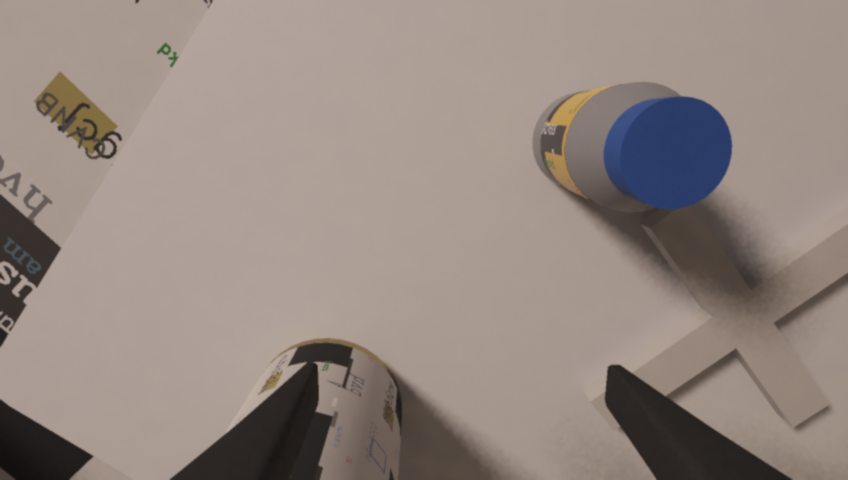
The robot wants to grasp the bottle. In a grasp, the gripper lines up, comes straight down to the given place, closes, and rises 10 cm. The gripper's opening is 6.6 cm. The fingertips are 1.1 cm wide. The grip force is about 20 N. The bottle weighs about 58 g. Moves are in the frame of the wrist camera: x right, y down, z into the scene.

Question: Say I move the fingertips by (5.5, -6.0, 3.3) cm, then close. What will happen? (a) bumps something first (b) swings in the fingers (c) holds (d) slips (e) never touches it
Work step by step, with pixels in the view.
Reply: Open fingertips: (528, 145) and (753, 147)
Their height above the table: 5.9 cm
Way in: clear.
The fingers overlap it by 2.3 cm from their tips.
Width at the pads: 3.6 cm
Once gripped, the pads press on it about 25° from head-on.
Weight: about 58 g
Center of mass: (612, 145), 0.1 cm horizontally from the middle of where it's gripped
The pads can hold that.
Answer: c
